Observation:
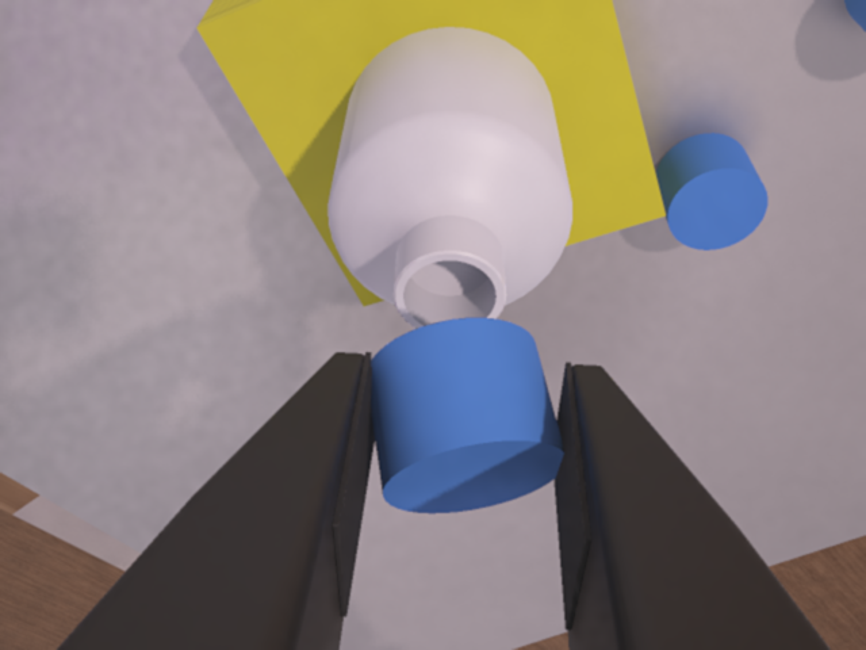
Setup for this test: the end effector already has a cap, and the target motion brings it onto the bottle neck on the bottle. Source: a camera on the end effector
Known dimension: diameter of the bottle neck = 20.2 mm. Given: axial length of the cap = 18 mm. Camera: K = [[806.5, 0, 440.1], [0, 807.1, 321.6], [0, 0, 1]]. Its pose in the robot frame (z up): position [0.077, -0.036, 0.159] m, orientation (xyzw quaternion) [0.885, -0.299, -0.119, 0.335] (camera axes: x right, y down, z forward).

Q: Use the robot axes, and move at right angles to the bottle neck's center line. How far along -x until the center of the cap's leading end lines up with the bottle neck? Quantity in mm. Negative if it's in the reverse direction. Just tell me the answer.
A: 6
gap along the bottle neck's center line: 26 mm
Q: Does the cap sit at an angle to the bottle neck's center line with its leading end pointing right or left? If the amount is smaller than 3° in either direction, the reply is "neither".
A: left
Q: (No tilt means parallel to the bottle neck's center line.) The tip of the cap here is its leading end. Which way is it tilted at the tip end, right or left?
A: left
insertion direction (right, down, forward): [0.01, -0.66, 0.75]
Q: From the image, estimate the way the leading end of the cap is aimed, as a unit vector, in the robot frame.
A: [0.03, 0.34, -0.94]
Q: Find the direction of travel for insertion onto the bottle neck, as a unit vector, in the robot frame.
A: [0.00, 0.00, -1.00]
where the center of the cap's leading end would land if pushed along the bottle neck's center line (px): [451, 257]
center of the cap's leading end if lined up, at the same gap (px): [449, 404]
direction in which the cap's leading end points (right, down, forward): [-0.17, -0.84, 0.51]
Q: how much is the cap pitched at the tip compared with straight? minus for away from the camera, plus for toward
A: +17°
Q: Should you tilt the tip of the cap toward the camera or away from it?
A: away
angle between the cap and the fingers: 24°
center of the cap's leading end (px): [451, 363]
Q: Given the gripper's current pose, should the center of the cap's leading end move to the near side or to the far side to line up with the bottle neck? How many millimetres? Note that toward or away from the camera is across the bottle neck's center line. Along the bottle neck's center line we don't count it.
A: 9 mm to the far side
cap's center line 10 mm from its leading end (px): [464, 425]
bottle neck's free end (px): [449, 297]
